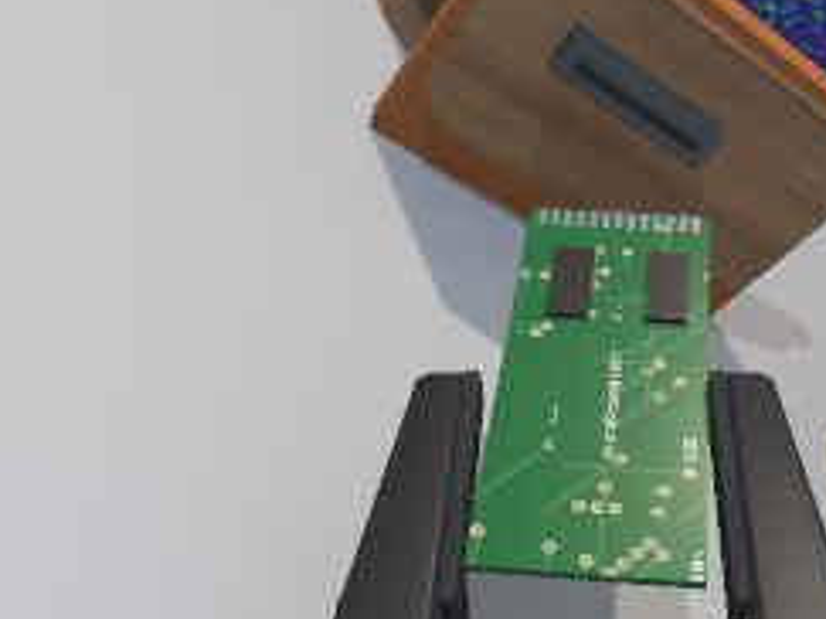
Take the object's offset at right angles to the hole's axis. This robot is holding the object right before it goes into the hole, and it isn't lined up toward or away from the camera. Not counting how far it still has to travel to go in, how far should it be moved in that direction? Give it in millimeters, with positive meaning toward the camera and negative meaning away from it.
-1 mm
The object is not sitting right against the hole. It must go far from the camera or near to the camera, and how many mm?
Far from the camera, by 1 mm.
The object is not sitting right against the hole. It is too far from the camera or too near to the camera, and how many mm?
Too near to the camera, by 1 mm.
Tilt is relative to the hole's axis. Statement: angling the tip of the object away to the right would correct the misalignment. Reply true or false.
false
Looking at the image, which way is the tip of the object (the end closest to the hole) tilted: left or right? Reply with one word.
right
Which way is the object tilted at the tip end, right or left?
Right
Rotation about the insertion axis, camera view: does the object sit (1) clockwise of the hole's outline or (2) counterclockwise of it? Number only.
2
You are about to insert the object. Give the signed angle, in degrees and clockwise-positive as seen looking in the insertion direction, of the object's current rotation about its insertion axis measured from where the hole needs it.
-38°
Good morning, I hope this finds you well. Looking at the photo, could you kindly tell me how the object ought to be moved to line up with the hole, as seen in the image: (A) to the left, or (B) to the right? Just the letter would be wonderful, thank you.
B
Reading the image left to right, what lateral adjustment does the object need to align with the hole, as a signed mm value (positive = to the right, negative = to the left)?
+4 mm
